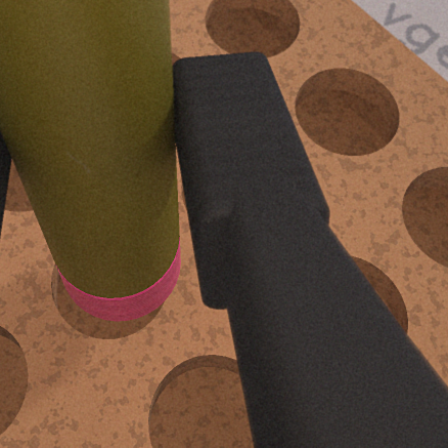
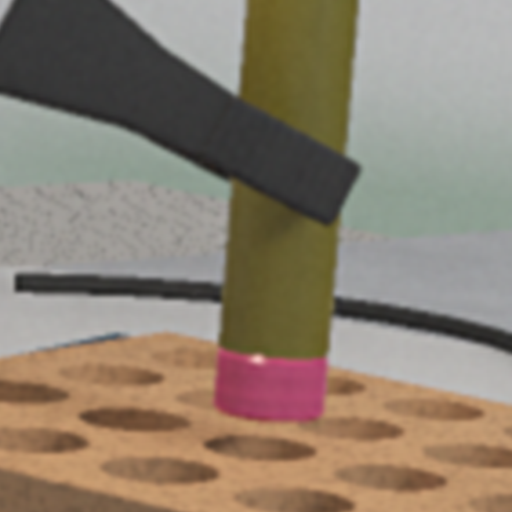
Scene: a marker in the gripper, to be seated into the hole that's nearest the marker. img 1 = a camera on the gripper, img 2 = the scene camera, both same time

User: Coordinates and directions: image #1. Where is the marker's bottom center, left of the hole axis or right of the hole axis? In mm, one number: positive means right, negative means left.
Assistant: 2.2

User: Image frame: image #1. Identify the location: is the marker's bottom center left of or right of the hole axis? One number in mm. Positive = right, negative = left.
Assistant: 2.2

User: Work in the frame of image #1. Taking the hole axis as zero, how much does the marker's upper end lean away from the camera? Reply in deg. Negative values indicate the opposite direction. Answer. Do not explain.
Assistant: 1

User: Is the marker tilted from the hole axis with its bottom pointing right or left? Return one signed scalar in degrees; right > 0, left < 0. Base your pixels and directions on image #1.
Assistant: 1

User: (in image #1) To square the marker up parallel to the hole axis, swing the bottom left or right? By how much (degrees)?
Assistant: left, 1°
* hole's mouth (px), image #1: (110,279)
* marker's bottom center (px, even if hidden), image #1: (121,263)
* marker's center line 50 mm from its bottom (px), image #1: (81,81)
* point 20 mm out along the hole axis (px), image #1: (100,231)
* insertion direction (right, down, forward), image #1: [0.02, 0.56, 0.83]
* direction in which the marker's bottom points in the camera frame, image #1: [0.05, 0.58, 0.82]
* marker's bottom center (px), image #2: (268,413)
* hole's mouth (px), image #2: (260,448)
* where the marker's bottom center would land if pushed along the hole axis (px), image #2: (265,451)
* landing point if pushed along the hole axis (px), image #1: (123,277)

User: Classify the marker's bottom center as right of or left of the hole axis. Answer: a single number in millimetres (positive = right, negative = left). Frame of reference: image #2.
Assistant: 0.9

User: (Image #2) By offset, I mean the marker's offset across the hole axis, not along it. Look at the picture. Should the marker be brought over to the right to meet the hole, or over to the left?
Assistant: left
